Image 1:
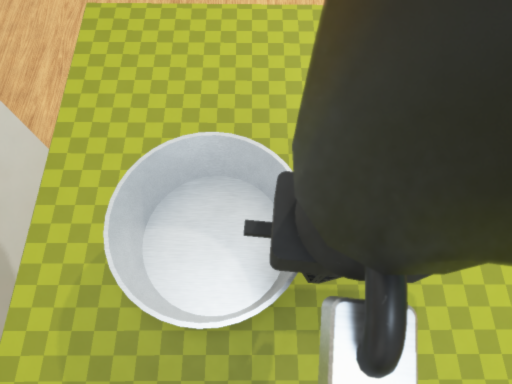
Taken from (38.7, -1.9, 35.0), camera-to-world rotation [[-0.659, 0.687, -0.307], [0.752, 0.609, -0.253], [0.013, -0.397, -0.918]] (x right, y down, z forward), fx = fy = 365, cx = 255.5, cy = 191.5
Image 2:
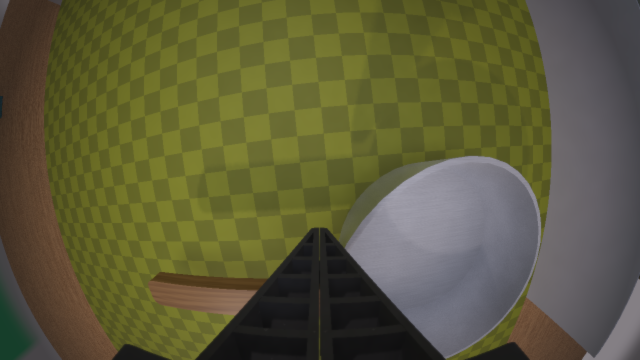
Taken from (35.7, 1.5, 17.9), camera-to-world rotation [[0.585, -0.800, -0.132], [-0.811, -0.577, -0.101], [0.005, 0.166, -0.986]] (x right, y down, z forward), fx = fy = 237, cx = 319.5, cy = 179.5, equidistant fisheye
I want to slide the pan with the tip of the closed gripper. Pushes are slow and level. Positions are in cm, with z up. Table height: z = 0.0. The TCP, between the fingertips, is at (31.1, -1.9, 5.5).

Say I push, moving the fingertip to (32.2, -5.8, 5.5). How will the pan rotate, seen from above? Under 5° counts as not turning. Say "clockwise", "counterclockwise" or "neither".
neither

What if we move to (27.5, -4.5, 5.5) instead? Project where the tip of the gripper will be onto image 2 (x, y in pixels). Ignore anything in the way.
(320, 303)

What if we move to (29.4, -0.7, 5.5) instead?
(285, 252)
